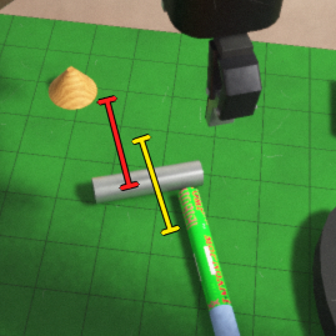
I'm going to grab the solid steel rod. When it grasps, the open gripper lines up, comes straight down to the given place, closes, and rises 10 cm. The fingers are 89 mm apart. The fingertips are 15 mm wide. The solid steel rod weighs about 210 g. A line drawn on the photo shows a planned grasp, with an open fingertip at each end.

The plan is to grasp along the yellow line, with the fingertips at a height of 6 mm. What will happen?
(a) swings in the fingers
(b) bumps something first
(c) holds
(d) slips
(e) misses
c
